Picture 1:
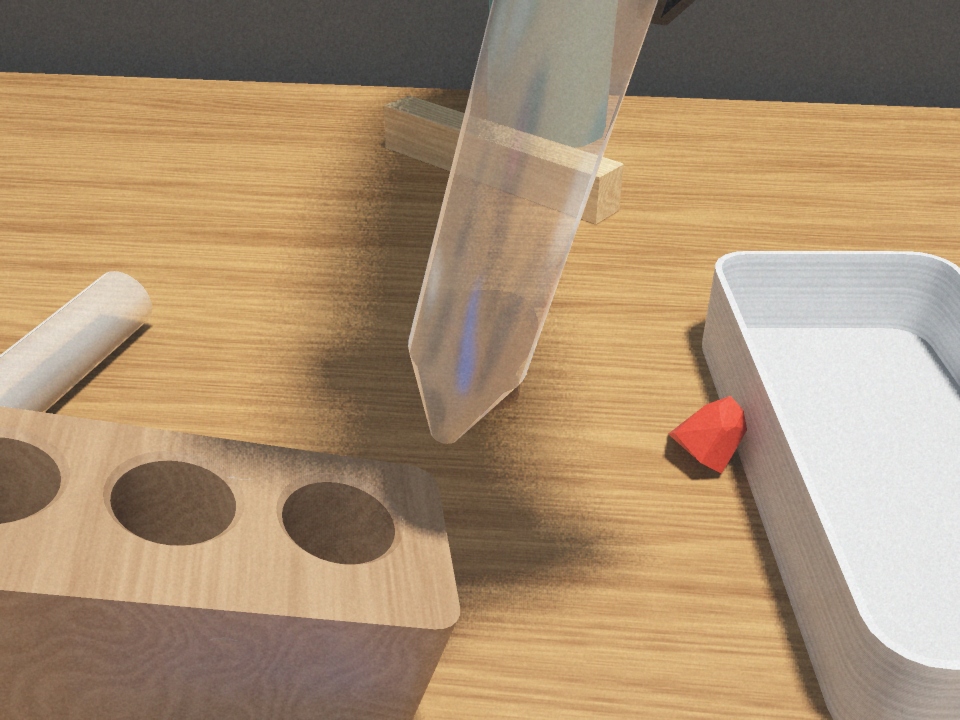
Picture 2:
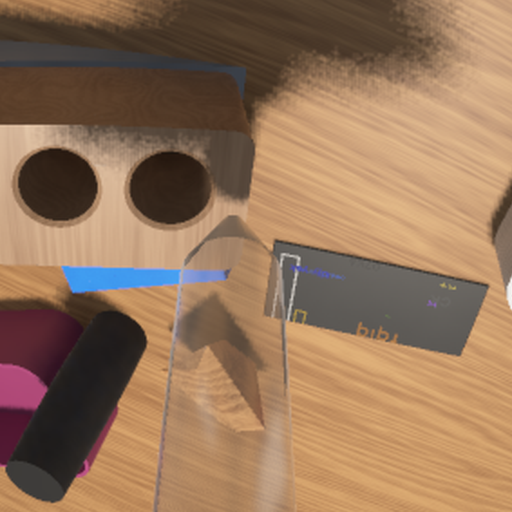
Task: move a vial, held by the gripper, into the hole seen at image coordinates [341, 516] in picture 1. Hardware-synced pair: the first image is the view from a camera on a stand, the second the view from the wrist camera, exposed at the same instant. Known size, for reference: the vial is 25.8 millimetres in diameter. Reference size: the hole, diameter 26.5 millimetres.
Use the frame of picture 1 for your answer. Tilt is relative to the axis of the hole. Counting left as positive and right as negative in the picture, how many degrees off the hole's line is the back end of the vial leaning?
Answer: 4°

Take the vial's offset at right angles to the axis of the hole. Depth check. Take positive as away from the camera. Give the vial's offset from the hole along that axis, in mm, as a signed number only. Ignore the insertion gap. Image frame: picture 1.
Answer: +9

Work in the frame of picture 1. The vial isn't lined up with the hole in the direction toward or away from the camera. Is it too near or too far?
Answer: Too far

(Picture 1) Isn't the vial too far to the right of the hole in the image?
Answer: Yes

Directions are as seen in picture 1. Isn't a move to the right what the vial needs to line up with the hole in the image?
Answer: No

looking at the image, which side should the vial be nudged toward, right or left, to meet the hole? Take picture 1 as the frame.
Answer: left

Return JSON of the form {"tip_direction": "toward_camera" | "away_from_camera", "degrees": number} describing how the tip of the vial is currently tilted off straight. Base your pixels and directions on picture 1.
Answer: {"tip_direction": "away_from_camera", "degrees": 6}

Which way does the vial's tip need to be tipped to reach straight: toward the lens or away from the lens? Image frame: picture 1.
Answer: Toward the lens, by 6°.
